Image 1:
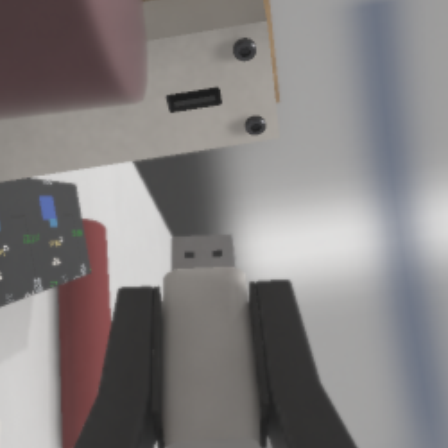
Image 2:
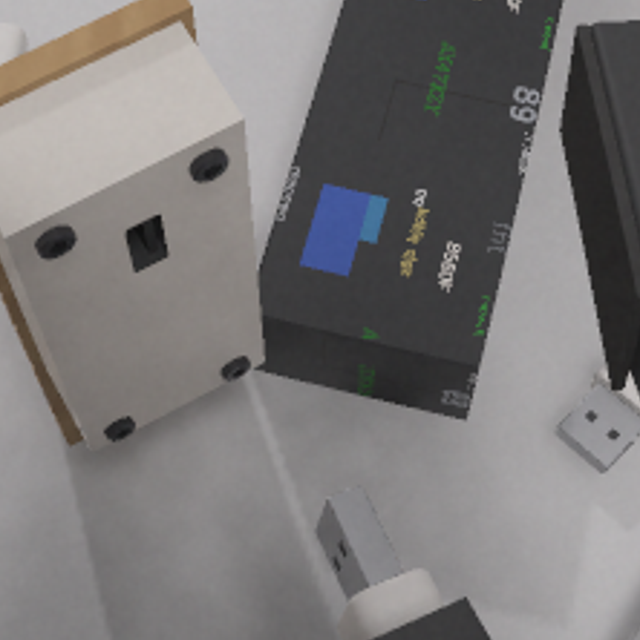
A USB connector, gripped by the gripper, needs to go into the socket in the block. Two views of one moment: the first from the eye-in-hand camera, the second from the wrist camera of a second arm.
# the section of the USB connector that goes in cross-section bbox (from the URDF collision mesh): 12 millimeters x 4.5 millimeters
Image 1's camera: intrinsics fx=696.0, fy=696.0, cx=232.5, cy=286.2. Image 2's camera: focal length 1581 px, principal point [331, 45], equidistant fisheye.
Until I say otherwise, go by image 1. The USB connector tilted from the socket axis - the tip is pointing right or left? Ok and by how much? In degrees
right, 1°
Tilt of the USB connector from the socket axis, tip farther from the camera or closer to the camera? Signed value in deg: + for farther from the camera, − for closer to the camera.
7
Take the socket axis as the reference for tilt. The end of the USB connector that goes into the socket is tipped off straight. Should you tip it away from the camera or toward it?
toward
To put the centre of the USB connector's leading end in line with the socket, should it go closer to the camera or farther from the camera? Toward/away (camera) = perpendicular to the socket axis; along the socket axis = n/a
closer
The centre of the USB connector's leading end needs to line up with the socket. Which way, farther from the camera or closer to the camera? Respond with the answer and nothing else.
closer
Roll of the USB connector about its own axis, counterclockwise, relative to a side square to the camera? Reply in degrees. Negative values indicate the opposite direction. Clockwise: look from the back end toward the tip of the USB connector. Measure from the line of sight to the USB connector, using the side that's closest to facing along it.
0
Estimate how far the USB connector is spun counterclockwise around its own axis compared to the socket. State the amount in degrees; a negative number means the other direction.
-8
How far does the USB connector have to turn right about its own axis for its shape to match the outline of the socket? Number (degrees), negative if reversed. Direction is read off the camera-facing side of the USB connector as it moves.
-8
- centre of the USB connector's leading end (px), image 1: [202, 243]
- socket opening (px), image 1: [194, 100]
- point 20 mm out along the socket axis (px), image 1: [197, 157]
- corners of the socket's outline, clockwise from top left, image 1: [165, 95], [219, 86], [222, 104], [169, 113]
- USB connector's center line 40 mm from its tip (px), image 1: [210, 411]
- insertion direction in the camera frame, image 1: [-0.07, -0.78, 0.62]
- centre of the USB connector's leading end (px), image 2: [337, 507]
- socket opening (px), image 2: [147, 244]
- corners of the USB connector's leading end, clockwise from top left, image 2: [326, 496], [362, 483], [347, 517], [313, 530]
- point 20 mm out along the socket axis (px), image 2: [223, 371]
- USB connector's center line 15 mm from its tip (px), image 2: [390, 619]
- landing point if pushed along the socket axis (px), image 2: [169, 235]
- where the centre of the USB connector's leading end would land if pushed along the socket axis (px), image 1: [194, 111]
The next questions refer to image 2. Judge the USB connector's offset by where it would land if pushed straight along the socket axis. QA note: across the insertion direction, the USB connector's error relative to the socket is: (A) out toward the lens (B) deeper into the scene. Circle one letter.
B
